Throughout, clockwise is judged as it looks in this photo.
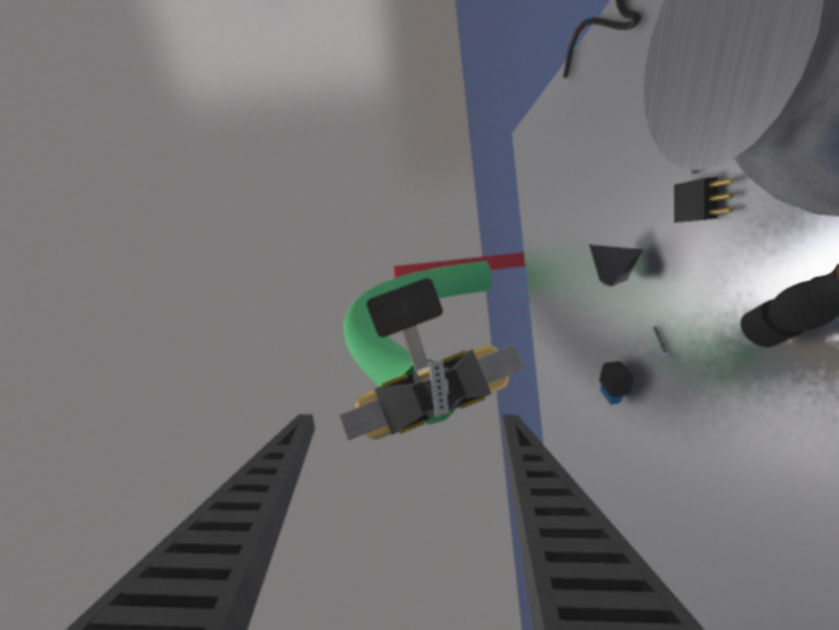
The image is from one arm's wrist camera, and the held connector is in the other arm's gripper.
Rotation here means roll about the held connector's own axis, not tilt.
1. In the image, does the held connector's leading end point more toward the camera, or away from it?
toward
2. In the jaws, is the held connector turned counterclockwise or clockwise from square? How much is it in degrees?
clockwise, 15°
